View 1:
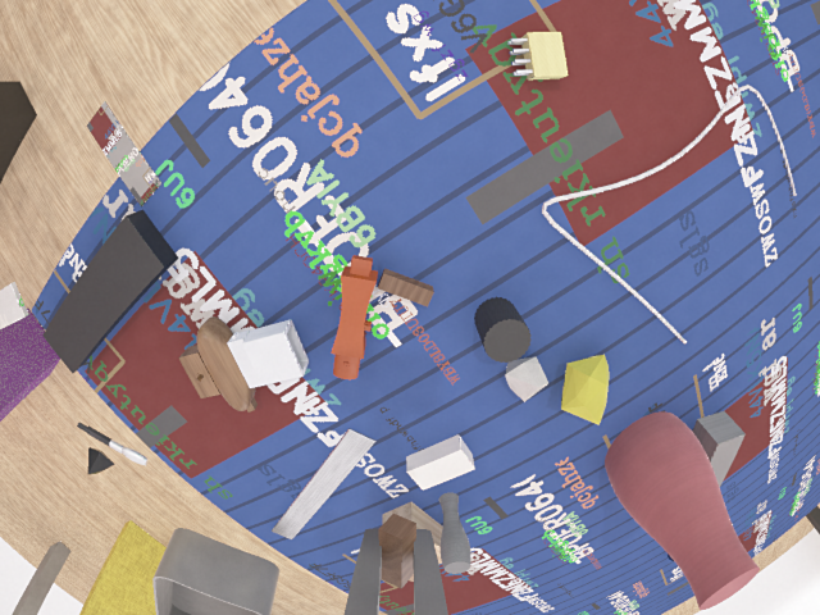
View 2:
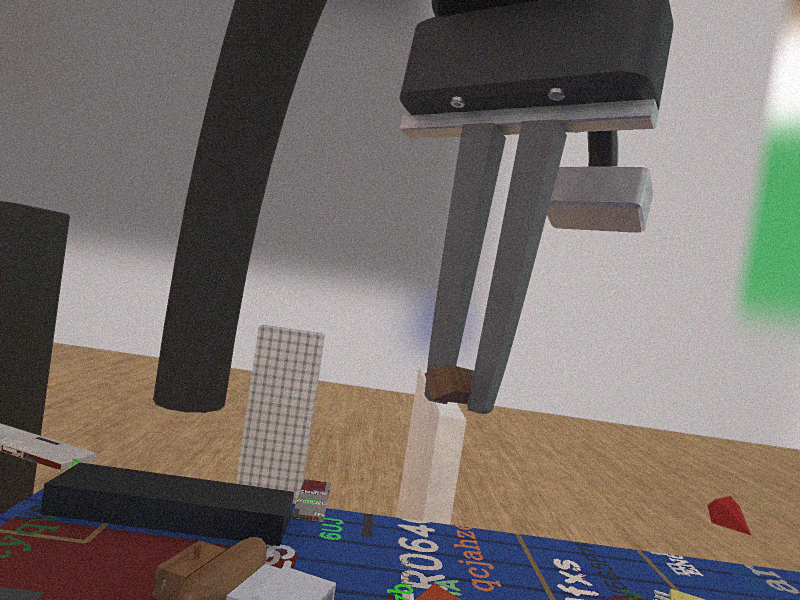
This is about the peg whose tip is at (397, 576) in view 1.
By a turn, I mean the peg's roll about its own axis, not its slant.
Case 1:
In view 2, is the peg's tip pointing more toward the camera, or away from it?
toward
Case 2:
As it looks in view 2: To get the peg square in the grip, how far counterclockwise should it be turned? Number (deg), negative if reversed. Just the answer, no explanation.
-31
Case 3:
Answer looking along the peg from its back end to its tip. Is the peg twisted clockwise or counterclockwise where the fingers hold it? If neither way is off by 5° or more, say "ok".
clockwise
